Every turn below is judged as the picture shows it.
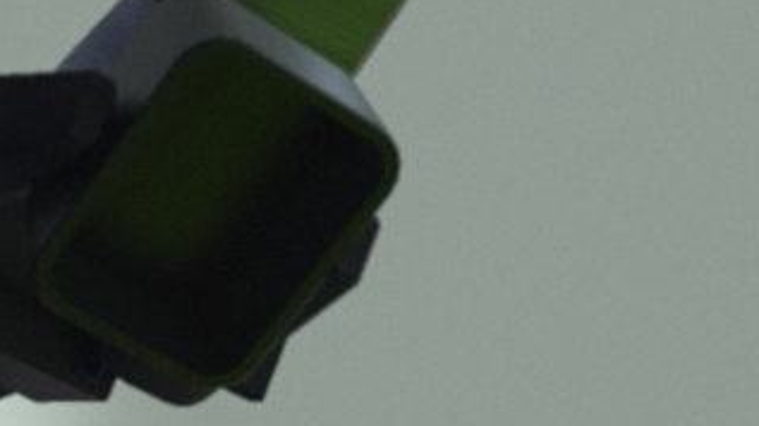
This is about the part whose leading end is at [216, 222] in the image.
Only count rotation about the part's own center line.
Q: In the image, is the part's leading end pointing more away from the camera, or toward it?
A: toward
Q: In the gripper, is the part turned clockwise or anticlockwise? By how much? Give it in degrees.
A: clockwise, 5°
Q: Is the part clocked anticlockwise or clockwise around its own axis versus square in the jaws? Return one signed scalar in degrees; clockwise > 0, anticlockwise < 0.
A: 5
